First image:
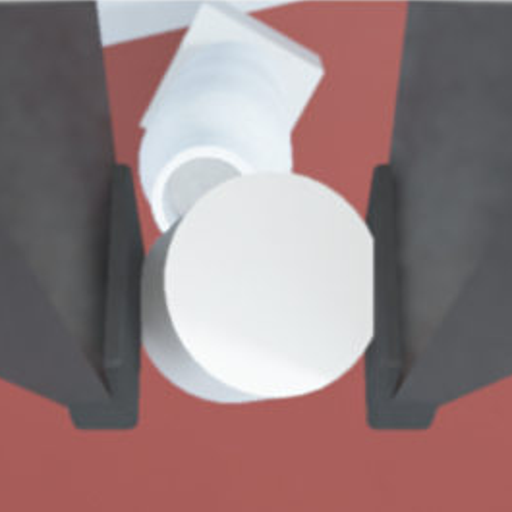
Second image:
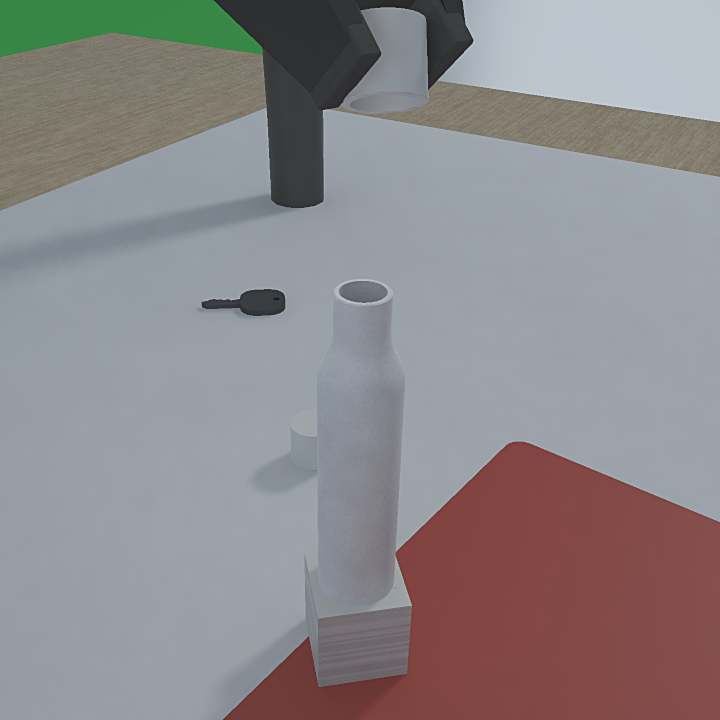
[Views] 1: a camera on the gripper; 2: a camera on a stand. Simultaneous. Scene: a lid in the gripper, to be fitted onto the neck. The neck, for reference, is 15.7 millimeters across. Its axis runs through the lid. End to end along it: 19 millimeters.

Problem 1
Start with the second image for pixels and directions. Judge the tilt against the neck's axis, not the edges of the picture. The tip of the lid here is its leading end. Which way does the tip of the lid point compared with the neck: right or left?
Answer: Right
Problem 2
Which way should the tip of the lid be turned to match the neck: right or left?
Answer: Left
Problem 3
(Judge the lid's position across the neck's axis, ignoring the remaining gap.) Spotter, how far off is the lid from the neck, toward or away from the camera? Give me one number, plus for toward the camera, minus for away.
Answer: -3 mm
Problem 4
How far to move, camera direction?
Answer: 3 mm toward the camera.
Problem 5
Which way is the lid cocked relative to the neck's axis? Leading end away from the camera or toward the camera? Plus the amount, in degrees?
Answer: 28 deg toward
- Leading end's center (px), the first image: (229, 305)
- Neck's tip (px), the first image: (206, 201)
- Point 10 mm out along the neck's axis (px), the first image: (203, 218)
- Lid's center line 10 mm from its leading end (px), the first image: (253, 294)
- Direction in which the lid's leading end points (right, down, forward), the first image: [-0.25, 0.02, 0.97]
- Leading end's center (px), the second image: (384, 103)
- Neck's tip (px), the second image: (363, 291)
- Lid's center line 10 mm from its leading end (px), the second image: (383, 60)
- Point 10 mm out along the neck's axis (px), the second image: (364, 256)
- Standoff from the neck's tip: 48 mm
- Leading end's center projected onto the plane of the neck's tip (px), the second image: (378, 287)
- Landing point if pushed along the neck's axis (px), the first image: (241, 205)
